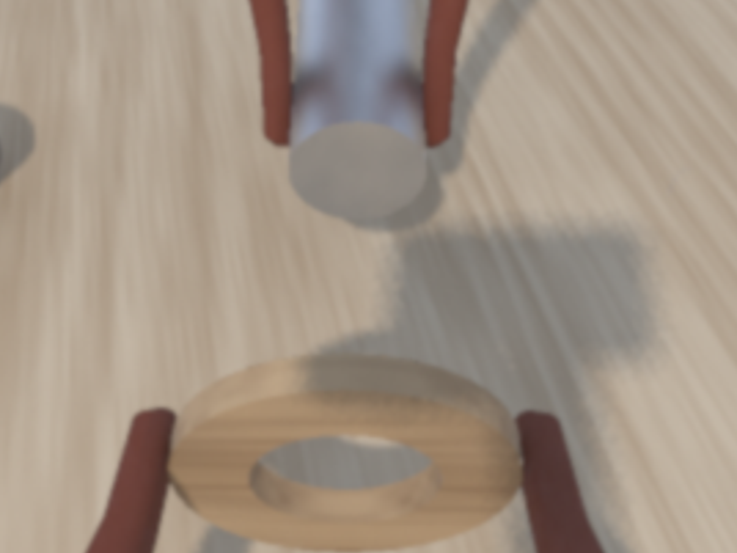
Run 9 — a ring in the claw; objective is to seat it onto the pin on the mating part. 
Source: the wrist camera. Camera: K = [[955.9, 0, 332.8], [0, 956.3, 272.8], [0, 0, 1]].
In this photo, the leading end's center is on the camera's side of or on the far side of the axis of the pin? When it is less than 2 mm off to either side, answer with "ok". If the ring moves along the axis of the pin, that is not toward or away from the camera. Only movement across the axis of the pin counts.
Camera's side

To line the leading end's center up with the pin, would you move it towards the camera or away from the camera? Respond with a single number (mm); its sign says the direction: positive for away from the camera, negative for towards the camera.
7

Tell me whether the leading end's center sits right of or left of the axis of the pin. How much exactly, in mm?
Left, 2 mm

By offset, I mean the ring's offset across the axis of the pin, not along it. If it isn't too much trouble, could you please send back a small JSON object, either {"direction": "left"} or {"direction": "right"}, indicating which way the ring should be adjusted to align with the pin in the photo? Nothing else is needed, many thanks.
{"direction": "right"}

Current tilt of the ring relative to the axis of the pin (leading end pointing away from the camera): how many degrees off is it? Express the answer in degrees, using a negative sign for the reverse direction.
0

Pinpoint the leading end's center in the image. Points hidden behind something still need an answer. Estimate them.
x=345, y=447

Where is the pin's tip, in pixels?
x=357, y=173

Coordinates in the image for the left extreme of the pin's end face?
x=288, y=173

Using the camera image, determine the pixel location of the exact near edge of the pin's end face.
x=357, y=121

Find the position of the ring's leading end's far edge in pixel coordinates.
x=346, y=519

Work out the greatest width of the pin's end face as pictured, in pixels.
138 px

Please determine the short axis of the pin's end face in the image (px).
97 px

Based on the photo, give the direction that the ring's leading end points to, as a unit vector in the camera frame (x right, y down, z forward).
[0.01, -0.78, 0.63]

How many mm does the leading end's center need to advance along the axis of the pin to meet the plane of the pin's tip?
54 mm

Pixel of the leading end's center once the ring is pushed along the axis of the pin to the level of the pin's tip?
x=347, y=142
